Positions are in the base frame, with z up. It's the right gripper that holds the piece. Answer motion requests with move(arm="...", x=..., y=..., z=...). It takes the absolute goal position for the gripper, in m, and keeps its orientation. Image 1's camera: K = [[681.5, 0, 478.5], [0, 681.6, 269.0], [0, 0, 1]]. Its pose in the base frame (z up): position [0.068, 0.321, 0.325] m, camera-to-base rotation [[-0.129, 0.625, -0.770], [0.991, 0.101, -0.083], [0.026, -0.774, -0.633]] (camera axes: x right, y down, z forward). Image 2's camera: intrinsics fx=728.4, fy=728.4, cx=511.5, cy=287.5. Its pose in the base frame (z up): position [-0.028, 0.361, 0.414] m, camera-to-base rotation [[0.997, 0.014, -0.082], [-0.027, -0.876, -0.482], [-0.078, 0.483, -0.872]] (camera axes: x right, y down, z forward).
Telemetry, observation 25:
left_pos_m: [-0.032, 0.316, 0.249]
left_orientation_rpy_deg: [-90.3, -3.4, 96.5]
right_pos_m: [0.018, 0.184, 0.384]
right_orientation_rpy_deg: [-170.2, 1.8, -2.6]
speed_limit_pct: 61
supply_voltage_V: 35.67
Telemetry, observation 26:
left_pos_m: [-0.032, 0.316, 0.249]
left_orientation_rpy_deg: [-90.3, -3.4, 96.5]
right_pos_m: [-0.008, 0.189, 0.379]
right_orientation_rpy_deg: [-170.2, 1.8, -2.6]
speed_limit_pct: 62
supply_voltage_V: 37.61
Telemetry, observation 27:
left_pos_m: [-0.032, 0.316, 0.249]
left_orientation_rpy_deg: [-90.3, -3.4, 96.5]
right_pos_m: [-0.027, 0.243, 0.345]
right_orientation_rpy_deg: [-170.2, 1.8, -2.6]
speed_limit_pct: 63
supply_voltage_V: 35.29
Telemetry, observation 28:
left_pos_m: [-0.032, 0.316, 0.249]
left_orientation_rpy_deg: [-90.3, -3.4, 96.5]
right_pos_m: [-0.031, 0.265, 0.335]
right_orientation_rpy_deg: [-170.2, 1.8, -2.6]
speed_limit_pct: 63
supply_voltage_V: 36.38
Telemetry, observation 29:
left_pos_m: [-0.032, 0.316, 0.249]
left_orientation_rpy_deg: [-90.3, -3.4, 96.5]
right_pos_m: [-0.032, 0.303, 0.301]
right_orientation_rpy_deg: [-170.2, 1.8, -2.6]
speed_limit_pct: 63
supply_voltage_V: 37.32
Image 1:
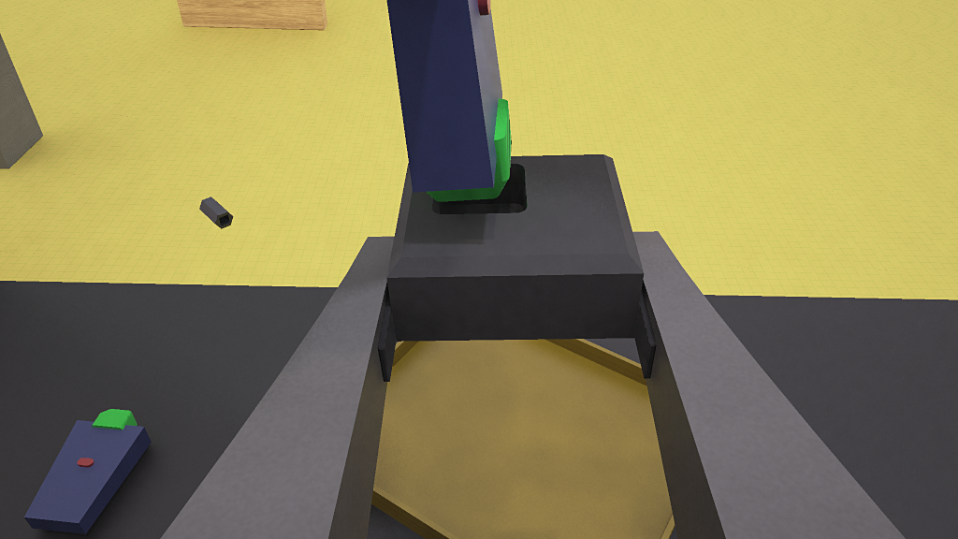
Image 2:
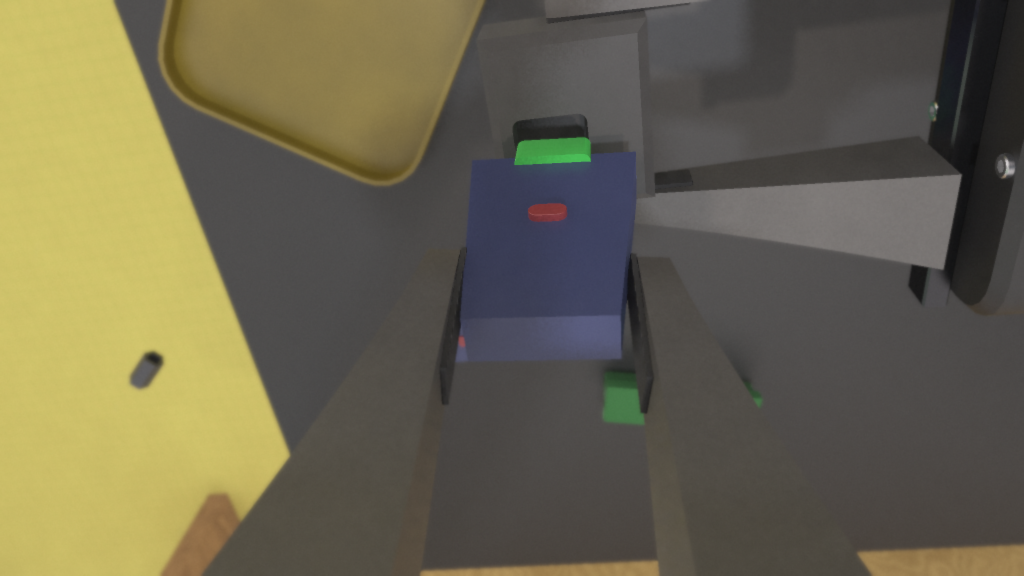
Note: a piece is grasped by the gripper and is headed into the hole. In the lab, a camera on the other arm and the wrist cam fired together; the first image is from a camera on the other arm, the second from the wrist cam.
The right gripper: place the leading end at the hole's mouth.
move(arm="right", x=-0.033, y=0.305, z=0.300)
